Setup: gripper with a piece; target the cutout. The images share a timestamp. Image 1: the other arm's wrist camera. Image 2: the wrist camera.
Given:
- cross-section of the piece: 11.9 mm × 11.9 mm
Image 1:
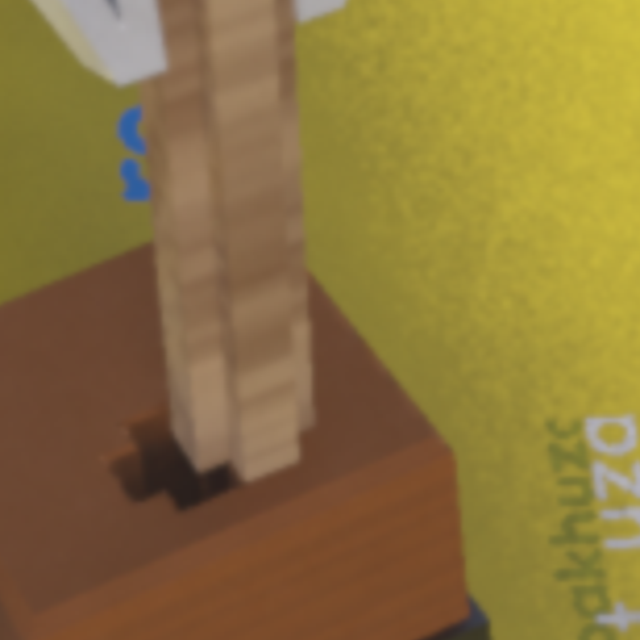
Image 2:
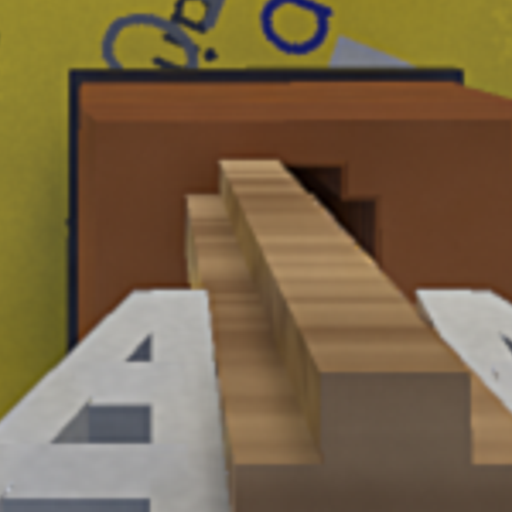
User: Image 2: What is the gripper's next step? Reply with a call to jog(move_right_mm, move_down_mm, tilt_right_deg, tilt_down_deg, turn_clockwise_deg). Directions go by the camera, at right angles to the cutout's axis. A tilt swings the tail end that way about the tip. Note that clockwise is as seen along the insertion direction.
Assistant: jog(6.0, 1.1, 3, 2, 0)
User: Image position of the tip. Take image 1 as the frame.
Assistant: (243, 430)
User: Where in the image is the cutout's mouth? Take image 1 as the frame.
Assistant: (182, 452)
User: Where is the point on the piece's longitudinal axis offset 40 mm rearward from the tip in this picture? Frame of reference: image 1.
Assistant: (218, 98)
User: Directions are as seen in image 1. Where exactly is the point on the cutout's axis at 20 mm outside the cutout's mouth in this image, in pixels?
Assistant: (152, 297)
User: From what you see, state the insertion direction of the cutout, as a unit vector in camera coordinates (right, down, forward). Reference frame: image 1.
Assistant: [0.14, 0.73, 0.67]
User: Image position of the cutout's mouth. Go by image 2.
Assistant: (310, 234)
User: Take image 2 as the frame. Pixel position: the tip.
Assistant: (248, 224)
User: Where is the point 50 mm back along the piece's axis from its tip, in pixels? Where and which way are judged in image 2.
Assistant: (316, 369)
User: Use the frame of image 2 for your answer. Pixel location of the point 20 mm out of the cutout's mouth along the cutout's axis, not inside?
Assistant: (355, 285)
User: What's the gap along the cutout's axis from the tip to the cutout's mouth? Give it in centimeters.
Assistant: 0.06 cm
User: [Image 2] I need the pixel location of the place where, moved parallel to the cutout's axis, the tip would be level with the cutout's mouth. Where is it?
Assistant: (248, 223)
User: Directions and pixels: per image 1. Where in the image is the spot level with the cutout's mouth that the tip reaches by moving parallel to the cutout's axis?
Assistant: (244, 434)
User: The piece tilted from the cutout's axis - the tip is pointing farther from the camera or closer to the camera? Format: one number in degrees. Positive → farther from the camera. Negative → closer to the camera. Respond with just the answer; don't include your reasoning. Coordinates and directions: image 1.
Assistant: 1
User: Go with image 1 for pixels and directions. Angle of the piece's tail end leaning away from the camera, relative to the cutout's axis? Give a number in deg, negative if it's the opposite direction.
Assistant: -1
